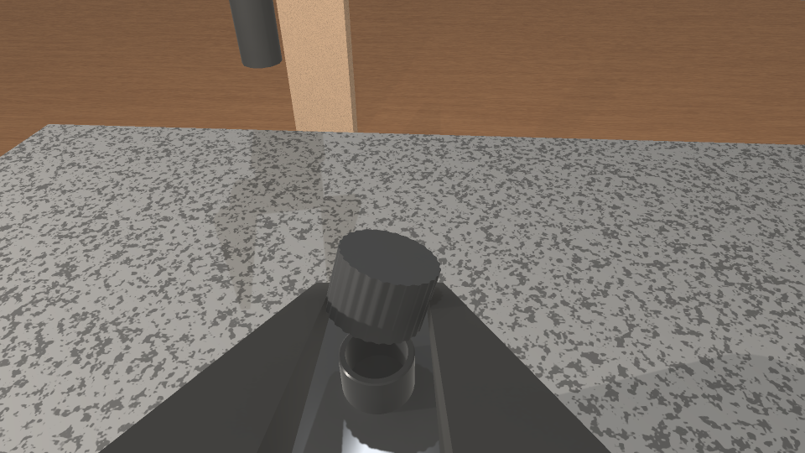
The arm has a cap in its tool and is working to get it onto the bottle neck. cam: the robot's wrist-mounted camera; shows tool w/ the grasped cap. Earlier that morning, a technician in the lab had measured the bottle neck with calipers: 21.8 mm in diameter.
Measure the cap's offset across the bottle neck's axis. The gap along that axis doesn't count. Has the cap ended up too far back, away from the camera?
Yes
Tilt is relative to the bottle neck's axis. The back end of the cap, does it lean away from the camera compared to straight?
Yes
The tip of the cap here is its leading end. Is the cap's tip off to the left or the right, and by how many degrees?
The left, 16°
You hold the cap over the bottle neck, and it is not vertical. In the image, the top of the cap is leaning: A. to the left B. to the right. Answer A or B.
B
